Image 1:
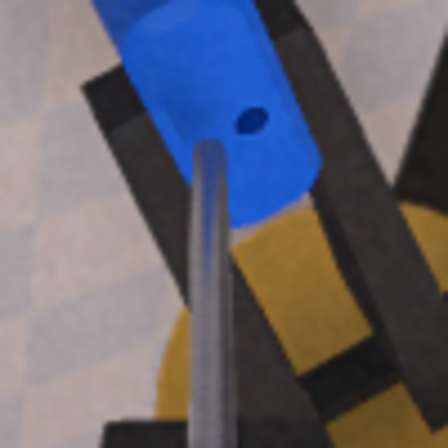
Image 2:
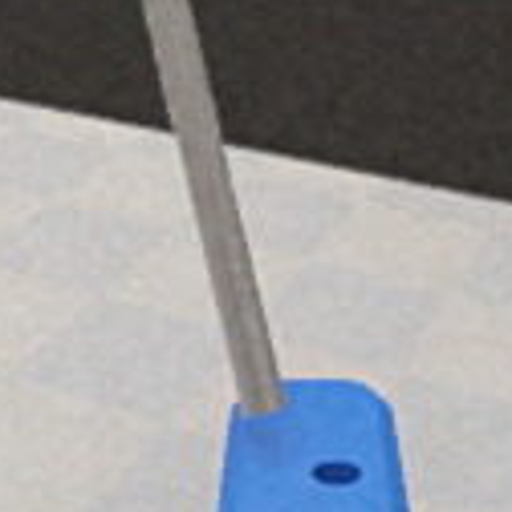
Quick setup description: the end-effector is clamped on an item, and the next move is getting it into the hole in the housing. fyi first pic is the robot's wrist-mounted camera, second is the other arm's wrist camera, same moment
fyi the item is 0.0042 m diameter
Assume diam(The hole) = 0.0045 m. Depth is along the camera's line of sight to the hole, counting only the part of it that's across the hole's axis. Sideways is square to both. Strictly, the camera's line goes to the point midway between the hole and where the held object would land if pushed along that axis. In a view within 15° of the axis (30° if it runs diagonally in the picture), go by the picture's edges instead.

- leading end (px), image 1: (209, 153)
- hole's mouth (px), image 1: (251, 121)
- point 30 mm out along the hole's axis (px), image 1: (362, 306)
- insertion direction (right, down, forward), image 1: [-0.37, -0.54, 0.76]
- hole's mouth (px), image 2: (336, 473)
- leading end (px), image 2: (265, 411)
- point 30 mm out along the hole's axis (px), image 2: (339, 147)
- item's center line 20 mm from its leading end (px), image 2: (213, 200)
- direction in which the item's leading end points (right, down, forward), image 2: [0.24, 0.96, -0.16]
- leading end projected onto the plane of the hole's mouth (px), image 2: (265, 454)
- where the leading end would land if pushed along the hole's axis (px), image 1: (196, 129)
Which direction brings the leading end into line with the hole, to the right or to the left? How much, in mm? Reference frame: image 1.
right, 6.3 mm
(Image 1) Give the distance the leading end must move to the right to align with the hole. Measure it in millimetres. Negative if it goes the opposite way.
6.3
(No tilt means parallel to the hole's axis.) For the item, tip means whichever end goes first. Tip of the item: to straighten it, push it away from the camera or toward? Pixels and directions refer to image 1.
Toward
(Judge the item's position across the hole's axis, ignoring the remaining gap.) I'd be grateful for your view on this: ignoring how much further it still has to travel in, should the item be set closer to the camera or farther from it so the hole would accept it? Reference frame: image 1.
farther
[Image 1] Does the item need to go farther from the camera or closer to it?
Farther from the camera, by 3.7 mm.
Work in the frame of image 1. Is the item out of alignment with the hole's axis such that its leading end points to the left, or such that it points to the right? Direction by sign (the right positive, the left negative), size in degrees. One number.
13
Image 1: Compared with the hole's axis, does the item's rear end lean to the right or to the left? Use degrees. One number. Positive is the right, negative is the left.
-13
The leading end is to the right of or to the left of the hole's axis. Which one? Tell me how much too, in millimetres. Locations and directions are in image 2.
left, 6.4 mm
